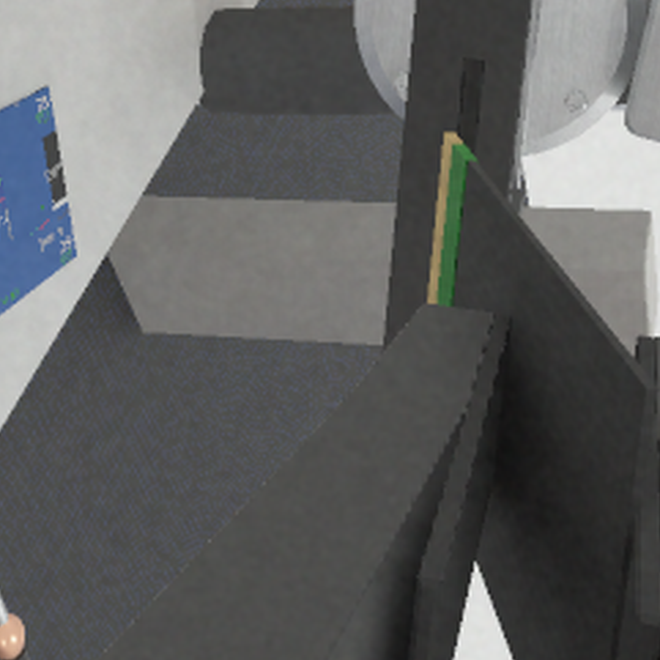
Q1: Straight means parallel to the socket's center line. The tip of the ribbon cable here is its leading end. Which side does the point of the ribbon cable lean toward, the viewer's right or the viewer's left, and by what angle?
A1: The viewer's left, 16°

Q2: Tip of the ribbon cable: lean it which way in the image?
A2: Right

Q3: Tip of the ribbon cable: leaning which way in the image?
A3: Left
